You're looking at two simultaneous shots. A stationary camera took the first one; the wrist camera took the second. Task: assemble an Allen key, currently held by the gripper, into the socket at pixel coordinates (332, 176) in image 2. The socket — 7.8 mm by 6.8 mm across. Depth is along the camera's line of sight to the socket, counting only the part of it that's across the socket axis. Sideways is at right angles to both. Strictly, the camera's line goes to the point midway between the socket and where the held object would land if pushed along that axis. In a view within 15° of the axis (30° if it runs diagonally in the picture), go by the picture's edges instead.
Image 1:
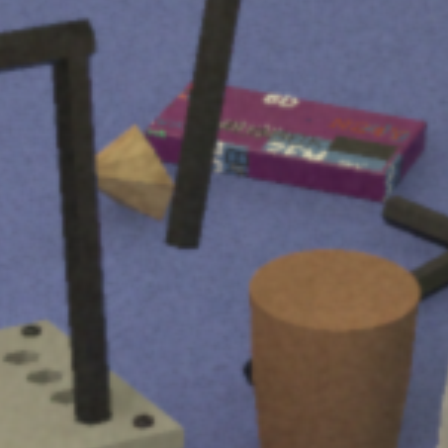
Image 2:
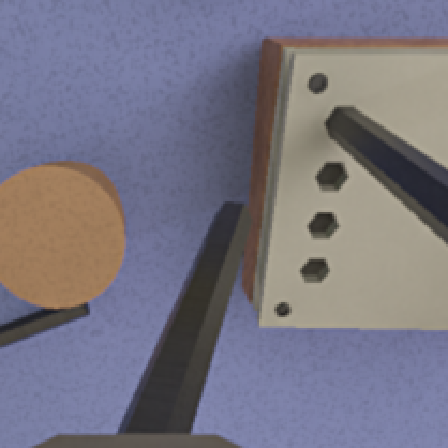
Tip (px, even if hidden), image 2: (233, 217)
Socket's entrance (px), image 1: (68, 396)
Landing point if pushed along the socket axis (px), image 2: (221, 178)
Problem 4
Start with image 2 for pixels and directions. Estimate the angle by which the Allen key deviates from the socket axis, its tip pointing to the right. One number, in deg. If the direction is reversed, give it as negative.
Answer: 11
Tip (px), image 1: (181, 245)
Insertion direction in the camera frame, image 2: [0.03, -0.53, 0.85]
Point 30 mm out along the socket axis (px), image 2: (374, 224)
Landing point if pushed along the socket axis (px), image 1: (188, 368)
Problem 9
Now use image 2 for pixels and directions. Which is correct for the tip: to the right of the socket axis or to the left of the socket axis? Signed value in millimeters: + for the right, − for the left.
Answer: -20.8
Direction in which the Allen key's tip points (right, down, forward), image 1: [-0.18, 0.96, 0.20]
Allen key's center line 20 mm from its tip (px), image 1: (199, 144)
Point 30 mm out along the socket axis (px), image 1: (58, 247)
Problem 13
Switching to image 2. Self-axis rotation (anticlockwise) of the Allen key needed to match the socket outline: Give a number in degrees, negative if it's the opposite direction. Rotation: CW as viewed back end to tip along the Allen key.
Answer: 0
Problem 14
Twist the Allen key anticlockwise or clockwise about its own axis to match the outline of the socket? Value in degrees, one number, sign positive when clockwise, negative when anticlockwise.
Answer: 0
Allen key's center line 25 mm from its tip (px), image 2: (212, 273)
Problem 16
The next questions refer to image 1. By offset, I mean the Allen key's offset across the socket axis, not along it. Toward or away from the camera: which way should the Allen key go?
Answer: Toward the camera
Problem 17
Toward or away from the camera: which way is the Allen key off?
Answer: Away from the camera
